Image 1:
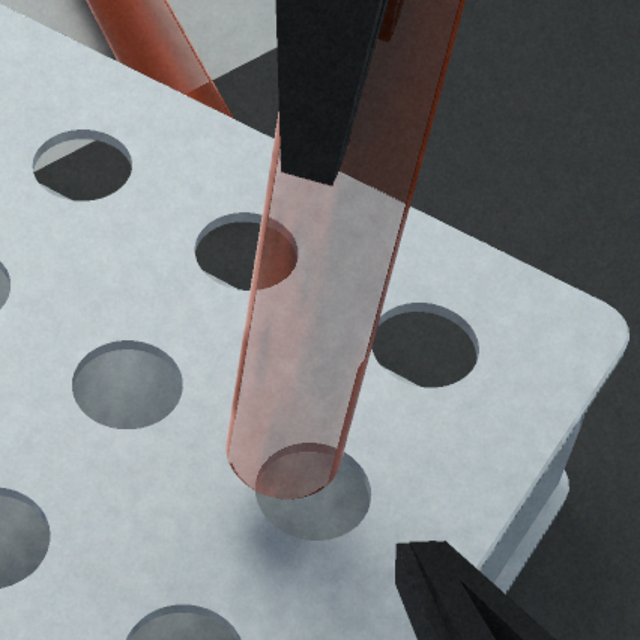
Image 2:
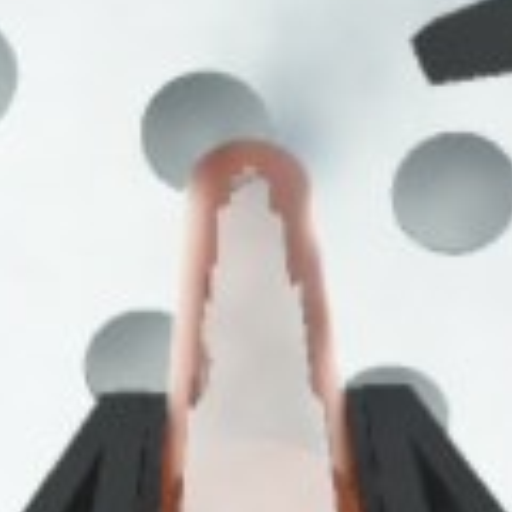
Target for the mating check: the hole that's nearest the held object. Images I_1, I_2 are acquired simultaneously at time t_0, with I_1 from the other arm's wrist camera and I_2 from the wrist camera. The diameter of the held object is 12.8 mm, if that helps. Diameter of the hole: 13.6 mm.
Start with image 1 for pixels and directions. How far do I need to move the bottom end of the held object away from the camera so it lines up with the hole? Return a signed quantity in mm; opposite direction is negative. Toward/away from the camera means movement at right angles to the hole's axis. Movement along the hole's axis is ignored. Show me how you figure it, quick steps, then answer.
Image 1: tip at (282, 454), hole at (313, 490)
Image 2: tip at (248, 199), hole at (205, 134)
Let g be the gap along the axis, d the offset away from image 1's camera, and s the offset to the right in image 1
s ≈ -4.0 mm
In image 1 it looks 3.3 mm out along the axis: 0.55 g + 0.83 d + 0.02 s = 3.3
In image 2 it looks 4.4 mm across the axis (right is positive): -0.97 d - 0.23 s = 4.4
Solving: g = 11.6 mm, d = -3.6 mm
Final answer: 3.6

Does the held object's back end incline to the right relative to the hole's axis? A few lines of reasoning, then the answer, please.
Tip at (282, 454)
30 mm back along its center line: (320, 279)
If it were straight, that would be at (306, 275)
The difference has a component of 14.2 px to the right
At about 10.59 px/mm, that's 14.2 / 10.59 = 1.3 mm
Its back end leans asin(1.3 / 30) = 2° that way, so its tip points to the left
Final answer: yes

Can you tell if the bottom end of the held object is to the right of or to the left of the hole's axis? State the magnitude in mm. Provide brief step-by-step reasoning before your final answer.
Tip at (282, 454), hole at (313, 490)
Gap along the axis ≈ 11.6 mm
Pushed straight in, it lands at (275, 510)
Its miss has a component of 34.7 px to the left
Scale that way ≈ 8.63 px/mm
Offset = 34.7 / 8.63 = 4.0 mm
Final answer: left, 4.0 mm

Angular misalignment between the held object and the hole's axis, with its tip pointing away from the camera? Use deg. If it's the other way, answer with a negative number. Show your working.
If it were straight, the held object would be seen about 35° from end-on
It's seen about 34° from end-on
Its back end leans 35 - 34 = 1° nearer to the camera, so its tip points further from the camera
Final answer: 1
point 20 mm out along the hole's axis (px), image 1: (330, 388)
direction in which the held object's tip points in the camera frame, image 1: [-0.07, 0.59, 0.81]
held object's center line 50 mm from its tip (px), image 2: (254, 377)
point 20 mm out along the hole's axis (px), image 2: (203, 194)
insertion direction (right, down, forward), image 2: [-0.03, -0.30, 0.95]
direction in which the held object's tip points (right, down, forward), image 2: [-0.03, -0.25, 0.97]
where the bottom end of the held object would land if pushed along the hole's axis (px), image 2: (247, 164)

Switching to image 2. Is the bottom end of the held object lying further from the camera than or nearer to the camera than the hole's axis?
further

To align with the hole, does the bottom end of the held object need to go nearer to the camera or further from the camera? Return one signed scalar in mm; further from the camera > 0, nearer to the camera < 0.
-3.2

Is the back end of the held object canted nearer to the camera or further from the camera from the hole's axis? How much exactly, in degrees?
nearer, 3 degrees

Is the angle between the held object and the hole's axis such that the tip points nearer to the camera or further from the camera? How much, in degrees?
further, 3 degrees
